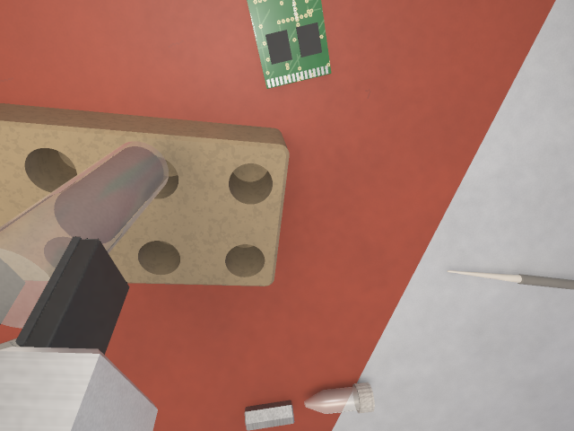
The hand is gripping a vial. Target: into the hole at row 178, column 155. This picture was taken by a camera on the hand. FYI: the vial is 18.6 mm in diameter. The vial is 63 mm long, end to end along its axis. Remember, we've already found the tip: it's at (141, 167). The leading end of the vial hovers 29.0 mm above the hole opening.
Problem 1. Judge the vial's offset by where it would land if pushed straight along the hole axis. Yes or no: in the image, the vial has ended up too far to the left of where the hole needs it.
No
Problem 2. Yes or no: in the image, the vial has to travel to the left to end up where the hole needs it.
Yes
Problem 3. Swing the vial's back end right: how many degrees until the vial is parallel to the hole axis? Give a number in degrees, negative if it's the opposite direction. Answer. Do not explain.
8
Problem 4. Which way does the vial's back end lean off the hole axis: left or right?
left
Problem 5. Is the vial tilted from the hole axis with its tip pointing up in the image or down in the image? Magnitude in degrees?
up, 1°
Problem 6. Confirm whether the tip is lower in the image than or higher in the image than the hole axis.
higher
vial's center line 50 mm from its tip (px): (50, 251)
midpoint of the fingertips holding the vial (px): (47, 260)
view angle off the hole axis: 25°
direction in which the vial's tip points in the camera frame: [0.02, -0.47, 0.88]
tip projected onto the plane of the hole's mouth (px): (160, 144)
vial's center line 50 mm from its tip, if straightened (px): (80, 246)
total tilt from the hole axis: 8°
